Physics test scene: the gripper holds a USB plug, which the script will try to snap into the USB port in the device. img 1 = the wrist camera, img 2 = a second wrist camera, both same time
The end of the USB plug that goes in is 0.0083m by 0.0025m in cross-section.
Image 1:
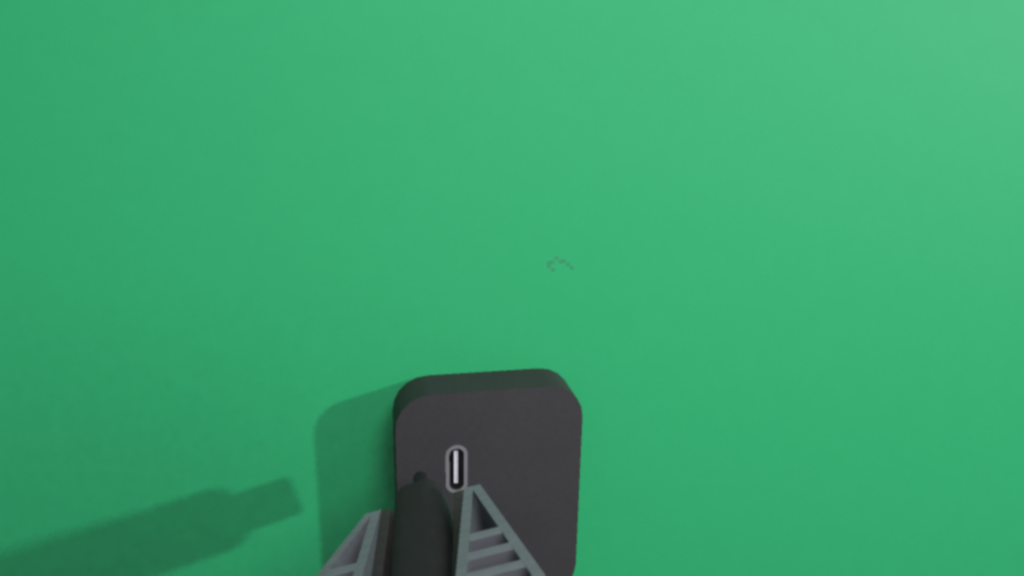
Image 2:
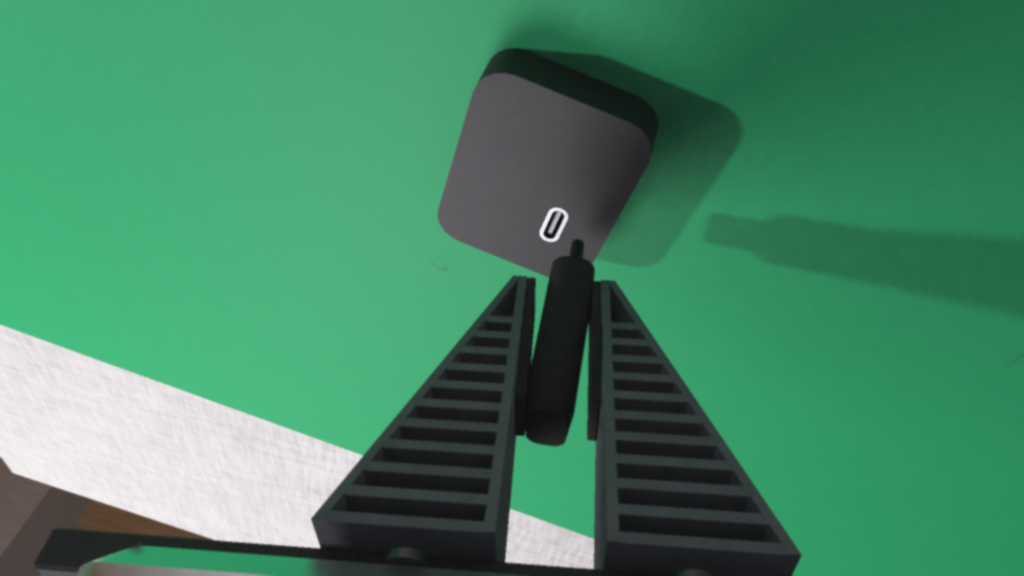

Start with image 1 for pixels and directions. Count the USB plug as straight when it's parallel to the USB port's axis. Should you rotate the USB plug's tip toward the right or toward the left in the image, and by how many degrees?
Toward the left, 5°
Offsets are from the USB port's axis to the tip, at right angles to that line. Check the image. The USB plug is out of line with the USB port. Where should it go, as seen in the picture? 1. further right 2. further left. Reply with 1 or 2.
1
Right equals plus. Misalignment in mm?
-6.3 mm
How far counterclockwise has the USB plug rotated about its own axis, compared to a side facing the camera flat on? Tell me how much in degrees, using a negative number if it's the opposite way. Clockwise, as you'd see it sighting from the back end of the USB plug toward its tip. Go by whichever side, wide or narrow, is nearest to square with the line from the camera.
16
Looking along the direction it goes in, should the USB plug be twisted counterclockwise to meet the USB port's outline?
No.
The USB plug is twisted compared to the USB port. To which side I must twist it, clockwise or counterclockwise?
Clockwise
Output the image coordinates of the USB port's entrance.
(456,469)
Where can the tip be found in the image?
(425,490)
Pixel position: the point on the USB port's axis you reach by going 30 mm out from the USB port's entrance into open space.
(483,570)
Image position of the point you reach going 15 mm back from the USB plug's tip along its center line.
(426,541)
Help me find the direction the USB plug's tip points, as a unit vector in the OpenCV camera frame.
[-0.12, -0.29, 0.95]
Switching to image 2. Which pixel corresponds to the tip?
(577,252)
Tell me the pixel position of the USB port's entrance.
(553,225)
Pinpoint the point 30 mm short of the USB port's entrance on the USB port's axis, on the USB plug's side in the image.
(516,334)
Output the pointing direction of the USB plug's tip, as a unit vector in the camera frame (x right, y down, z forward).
[0.19, -0.74, 0.65]
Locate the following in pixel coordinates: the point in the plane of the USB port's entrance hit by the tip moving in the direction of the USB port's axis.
(582,234)
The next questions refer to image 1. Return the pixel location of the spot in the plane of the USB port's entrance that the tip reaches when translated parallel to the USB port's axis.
(422,474)
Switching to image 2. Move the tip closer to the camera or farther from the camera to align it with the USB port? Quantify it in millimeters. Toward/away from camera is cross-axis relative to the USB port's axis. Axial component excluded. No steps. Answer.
0.1 mm closer
